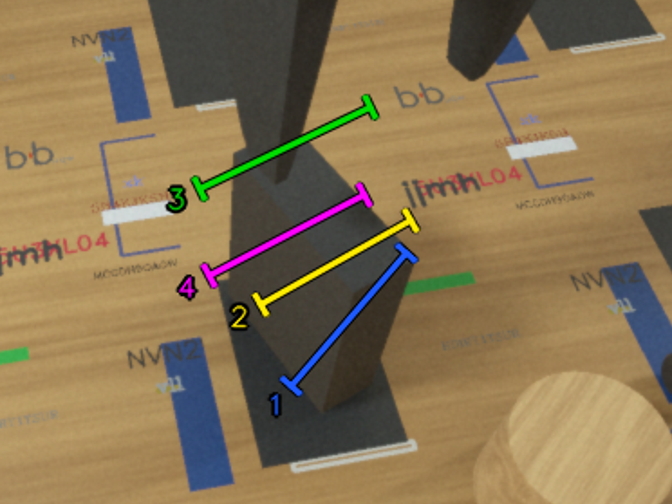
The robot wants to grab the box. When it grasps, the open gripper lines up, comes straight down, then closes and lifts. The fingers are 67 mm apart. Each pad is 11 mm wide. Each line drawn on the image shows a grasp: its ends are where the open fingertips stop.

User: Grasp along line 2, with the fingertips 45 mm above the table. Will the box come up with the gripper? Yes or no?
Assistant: Yes
